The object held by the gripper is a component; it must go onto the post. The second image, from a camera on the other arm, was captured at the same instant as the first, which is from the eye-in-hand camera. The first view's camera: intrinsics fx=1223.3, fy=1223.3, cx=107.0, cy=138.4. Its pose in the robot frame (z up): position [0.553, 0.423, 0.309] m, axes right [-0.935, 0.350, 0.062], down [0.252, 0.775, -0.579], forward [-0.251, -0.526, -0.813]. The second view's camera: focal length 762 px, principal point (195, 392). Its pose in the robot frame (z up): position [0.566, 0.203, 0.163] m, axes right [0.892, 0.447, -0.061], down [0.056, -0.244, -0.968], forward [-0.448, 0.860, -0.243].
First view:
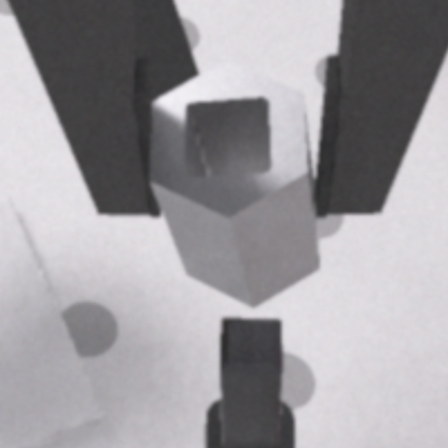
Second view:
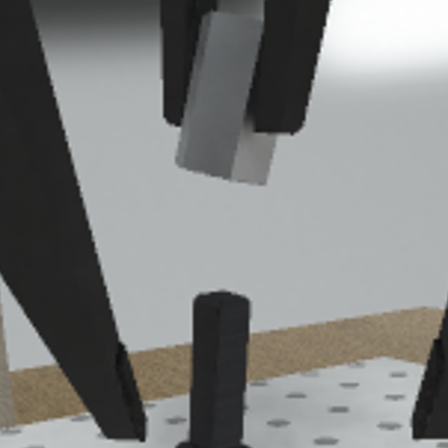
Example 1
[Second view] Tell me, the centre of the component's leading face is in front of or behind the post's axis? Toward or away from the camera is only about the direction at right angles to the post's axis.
in front
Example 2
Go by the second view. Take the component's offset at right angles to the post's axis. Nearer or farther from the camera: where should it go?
farther
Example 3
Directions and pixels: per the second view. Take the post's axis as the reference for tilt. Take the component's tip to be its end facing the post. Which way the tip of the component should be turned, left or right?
It should be turned to the right.
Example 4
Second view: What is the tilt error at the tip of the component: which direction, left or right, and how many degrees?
Left, 10°
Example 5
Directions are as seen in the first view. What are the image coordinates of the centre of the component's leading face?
(252, 237)
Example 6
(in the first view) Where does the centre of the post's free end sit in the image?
(251, 341)
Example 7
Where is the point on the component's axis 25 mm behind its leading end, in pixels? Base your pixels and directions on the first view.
(231, 153)
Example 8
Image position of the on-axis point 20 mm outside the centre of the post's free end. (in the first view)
(251, 276)
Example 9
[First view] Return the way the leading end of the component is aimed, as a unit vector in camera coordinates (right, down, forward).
[0.20, 0.47, 0.86]
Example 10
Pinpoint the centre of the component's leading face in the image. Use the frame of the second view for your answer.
(219, 174)
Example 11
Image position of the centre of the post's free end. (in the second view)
(222, 295)
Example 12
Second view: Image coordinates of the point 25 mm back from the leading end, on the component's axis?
(246, 46)
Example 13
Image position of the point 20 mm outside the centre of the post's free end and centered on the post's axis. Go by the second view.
(226, 203)
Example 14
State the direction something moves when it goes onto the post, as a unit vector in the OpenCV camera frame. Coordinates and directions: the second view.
[-0.03, 0.93, 0.36]
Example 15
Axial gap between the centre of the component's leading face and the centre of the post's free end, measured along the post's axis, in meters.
0.0260 m
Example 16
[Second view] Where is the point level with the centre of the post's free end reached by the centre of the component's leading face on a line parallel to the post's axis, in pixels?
(214, 296)
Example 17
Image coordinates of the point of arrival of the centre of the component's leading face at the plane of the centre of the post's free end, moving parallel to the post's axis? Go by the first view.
(251, 326)
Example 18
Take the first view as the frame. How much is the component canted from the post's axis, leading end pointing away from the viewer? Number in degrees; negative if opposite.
8
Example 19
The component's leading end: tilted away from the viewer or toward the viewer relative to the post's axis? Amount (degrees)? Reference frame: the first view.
away, 8°
